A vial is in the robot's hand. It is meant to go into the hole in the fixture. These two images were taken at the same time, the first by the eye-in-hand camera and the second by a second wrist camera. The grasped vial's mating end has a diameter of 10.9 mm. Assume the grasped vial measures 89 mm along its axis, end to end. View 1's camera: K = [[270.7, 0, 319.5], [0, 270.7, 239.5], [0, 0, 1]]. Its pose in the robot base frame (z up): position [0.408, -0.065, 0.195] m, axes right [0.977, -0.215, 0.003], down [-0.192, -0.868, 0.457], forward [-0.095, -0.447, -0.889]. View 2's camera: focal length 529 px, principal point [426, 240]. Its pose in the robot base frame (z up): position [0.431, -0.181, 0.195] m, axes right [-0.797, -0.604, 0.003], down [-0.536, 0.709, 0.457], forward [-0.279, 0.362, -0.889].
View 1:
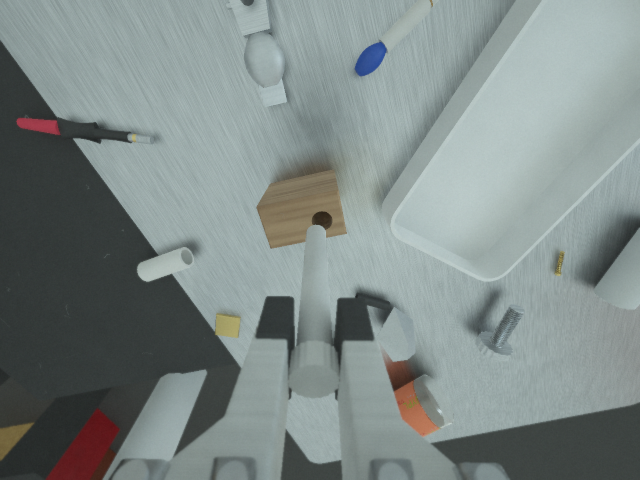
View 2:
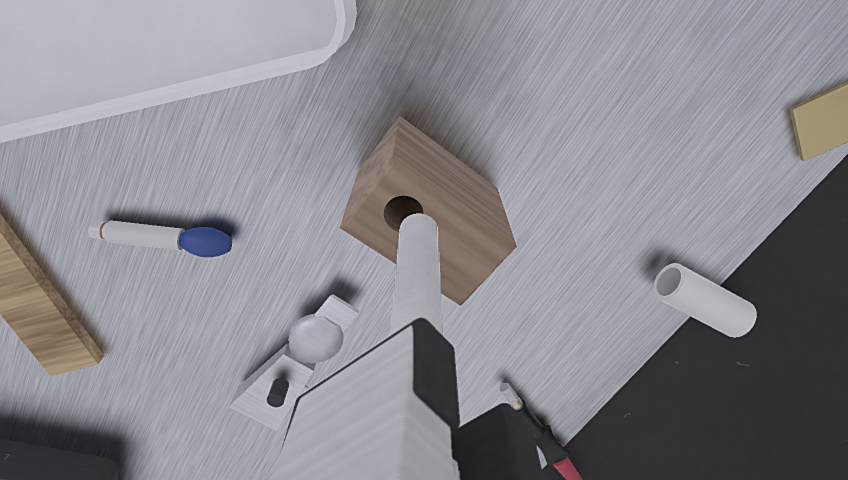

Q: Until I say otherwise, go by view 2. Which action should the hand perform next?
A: Shift the vial 5 mm to the left. Then slide it straight in.
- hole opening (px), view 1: [322, 221]
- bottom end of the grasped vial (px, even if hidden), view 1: [316, 232]
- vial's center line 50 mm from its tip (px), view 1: [315, 288]
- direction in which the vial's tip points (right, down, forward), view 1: [-0.01, -0.46, 0.89]
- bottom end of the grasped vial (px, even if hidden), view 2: [418, 229]
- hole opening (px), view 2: [403, 214]
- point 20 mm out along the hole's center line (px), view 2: [401, 245]
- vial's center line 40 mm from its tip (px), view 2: [416, 310]
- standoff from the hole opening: 9 mm
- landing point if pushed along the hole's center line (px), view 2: [419, 215]
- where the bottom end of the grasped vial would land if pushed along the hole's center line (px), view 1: [316, 226]
